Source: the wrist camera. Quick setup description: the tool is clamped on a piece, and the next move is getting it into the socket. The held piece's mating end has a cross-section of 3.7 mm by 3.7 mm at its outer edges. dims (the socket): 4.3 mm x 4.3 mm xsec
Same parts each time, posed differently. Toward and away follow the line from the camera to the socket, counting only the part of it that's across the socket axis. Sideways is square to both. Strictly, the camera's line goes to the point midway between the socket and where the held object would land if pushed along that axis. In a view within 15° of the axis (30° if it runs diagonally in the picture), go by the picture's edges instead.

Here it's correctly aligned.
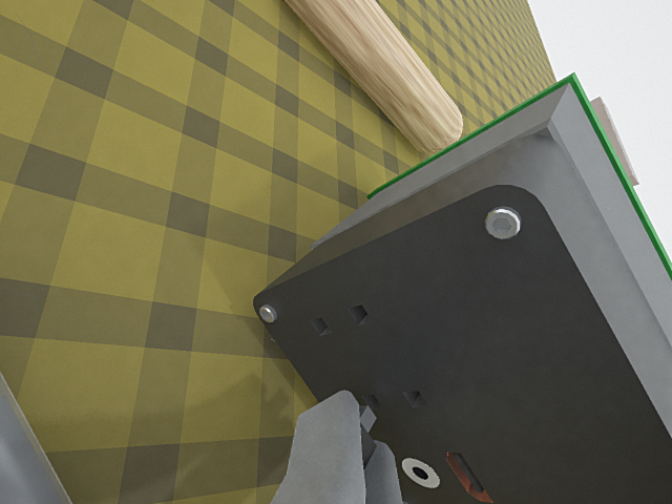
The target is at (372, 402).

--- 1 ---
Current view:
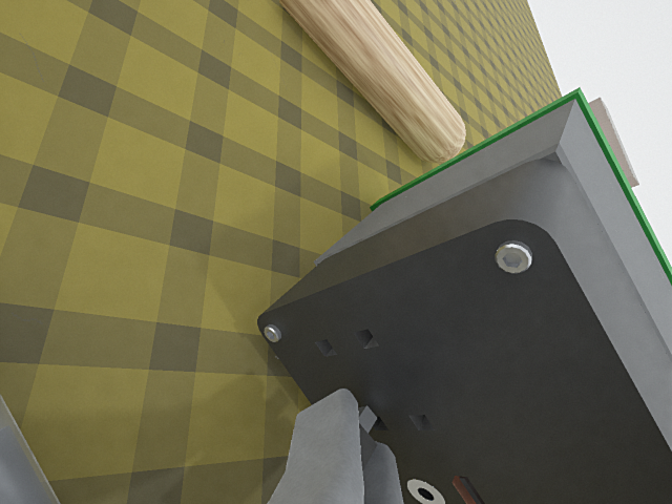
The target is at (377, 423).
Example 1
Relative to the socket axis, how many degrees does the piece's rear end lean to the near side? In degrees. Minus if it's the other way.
-1

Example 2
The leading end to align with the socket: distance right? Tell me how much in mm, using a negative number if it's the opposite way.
3.2

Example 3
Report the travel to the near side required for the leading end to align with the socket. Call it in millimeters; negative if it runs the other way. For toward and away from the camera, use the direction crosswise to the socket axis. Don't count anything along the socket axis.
-2.9

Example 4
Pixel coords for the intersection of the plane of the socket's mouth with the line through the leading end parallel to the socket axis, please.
(369, 409)

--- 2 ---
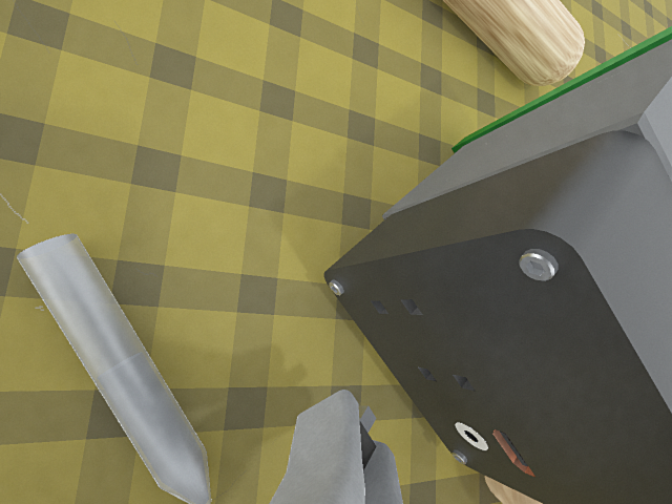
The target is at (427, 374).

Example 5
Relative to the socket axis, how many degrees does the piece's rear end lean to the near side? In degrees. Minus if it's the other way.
19

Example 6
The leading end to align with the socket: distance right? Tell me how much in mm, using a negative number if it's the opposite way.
5.3

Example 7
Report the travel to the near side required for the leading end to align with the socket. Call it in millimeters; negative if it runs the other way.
-5.0

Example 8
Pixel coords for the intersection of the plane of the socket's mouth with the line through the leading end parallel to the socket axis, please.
(415, 353)

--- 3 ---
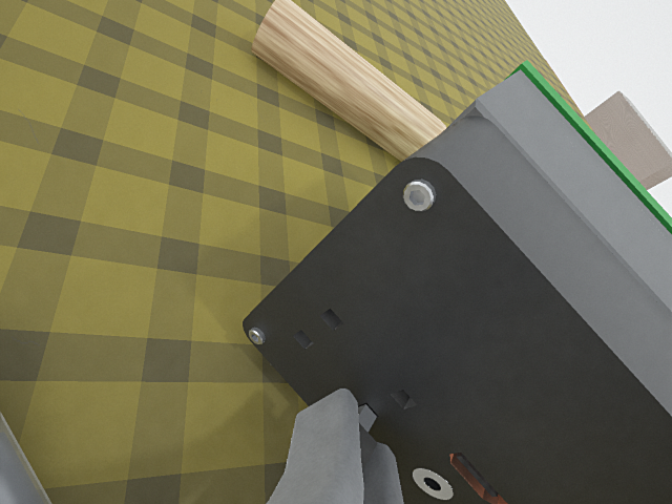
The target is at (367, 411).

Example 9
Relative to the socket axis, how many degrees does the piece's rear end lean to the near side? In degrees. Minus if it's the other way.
0

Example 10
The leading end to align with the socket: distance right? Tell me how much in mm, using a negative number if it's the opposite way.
0.1

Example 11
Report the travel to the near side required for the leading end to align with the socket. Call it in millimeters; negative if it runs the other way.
0.1

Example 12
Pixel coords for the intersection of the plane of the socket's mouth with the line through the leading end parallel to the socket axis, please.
(367, 411)

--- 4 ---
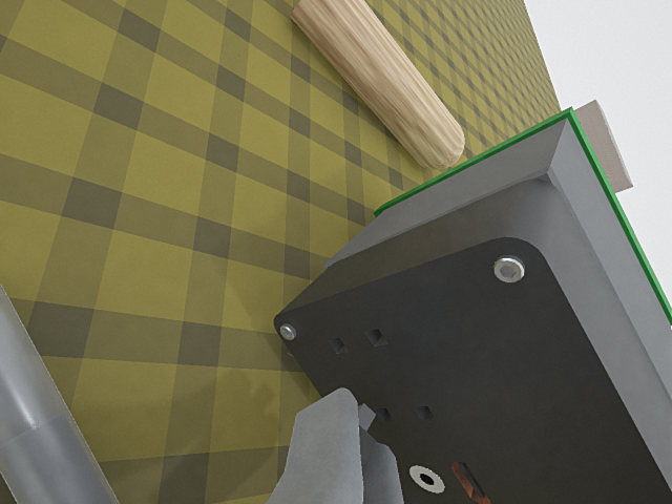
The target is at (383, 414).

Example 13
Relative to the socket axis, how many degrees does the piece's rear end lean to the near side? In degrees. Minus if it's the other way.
-4

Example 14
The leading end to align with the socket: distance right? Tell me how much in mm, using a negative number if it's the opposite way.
4.1

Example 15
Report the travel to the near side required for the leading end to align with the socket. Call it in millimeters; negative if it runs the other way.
-9.7

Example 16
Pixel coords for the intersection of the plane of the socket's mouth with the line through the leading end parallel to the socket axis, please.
(380, 385)

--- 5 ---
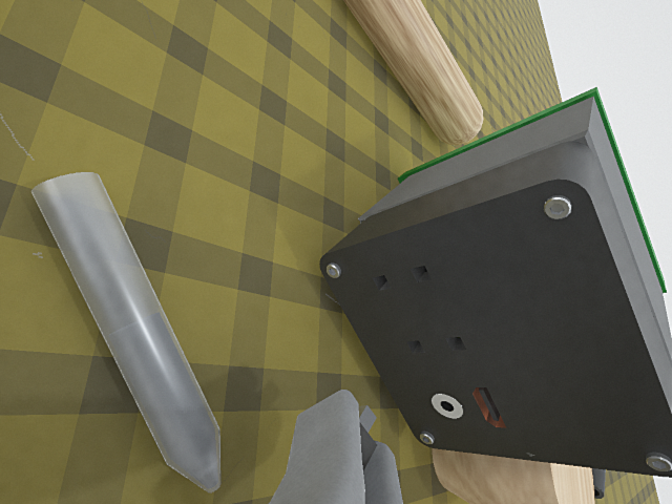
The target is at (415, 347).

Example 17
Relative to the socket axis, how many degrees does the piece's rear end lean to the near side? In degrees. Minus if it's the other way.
0

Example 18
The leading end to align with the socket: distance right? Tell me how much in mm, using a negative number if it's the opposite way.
2.4

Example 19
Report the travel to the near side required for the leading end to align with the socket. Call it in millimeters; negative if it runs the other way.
-4.2

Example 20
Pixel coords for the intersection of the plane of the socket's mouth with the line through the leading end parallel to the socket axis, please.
(413, 333)

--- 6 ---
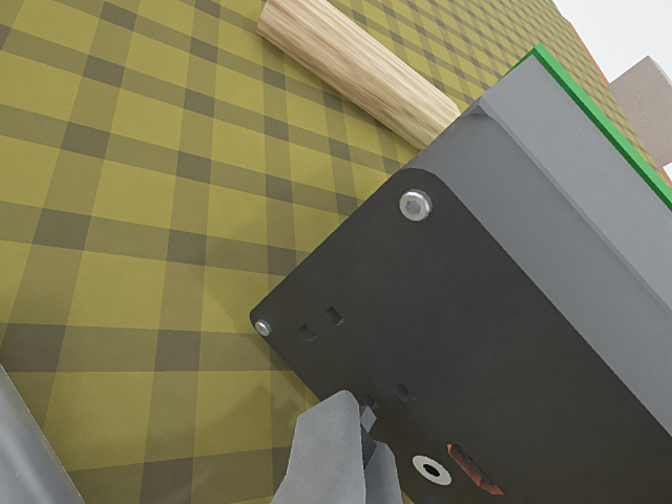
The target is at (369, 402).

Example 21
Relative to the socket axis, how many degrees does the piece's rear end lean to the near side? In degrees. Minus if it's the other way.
4

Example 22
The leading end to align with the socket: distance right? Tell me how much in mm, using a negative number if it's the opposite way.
-0.6

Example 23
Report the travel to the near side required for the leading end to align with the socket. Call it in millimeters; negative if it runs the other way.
-1.3

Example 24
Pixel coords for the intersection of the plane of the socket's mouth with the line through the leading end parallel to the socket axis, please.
(373, 401)

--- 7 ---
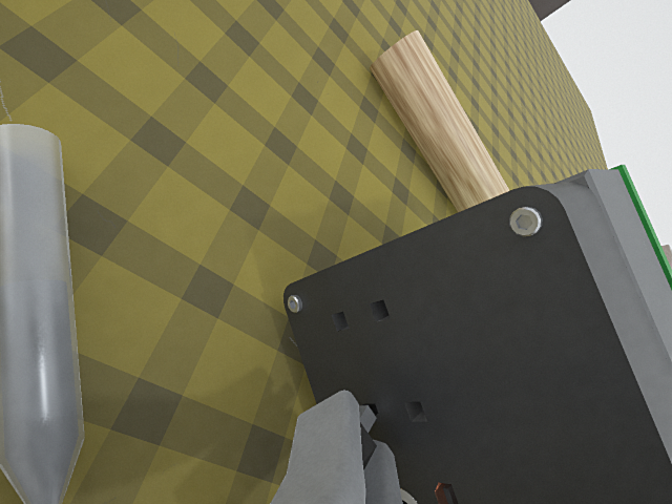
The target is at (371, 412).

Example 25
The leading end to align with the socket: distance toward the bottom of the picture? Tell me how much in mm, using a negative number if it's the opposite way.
0.8

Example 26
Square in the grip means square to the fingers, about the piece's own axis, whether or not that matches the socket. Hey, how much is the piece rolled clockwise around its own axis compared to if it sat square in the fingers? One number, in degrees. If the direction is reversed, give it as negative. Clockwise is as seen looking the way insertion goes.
0

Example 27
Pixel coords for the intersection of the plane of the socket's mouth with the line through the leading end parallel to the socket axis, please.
(370, 408)
